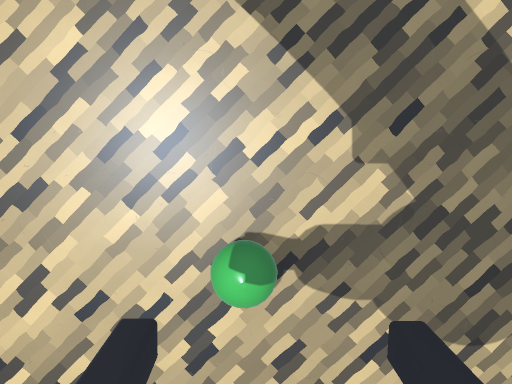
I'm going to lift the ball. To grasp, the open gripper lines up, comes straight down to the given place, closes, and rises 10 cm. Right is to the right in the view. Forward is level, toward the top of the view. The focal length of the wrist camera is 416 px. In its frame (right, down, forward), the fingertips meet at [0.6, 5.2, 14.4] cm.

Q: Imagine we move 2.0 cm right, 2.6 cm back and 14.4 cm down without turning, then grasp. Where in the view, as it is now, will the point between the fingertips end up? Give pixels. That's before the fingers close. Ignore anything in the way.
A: [289, 276]

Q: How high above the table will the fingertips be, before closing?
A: 2.9 cm

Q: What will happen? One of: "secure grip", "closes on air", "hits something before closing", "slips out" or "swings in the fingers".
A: hits something before closing

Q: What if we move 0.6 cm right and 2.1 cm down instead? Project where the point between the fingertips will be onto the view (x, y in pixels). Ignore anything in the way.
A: [285, 315]

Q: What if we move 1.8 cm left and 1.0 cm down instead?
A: [224, 327]

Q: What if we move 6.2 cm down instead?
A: [265, 280]

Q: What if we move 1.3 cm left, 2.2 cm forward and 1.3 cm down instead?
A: [237, 267]

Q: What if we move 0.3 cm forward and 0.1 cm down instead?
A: [273, 330]
